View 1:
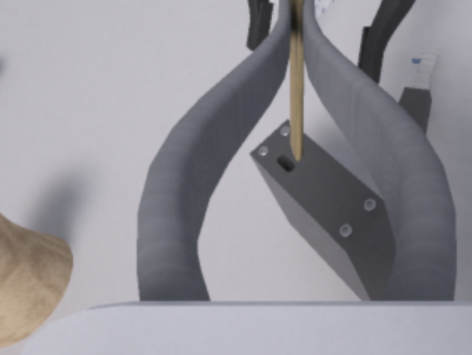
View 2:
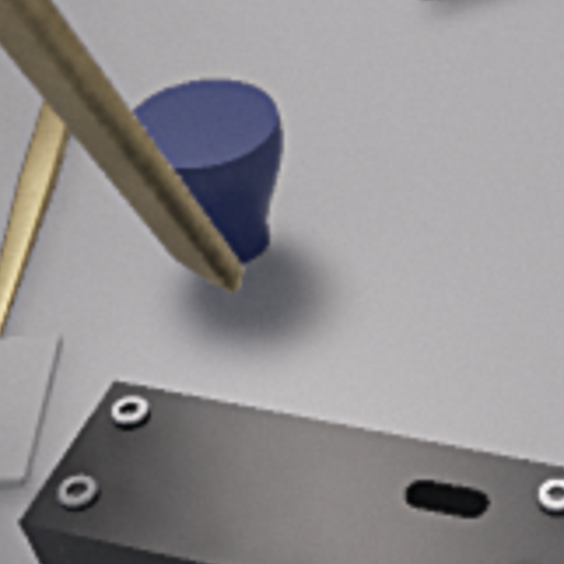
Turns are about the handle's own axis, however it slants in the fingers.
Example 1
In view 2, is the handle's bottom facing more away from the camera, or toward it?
Away

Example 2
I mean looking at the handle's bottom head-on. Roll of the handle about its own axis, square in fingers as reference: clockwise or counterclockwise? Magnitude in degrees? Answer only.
Clockwise, 20 deg

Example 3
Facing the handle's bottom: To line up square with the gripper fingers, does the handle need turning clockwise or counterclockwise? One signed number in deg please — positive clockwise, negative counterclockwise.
-20

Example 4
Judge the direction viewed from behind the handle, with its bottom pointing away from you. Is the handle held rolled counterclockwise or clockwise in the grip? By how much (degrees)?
Counterclockwise, 20 deg

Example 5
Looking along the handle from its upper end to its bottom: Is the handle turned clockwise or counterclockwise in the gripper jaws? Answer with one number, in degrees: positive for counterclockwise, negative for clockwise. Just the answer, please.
20

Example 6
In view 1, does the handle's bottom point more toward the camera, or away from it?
Away
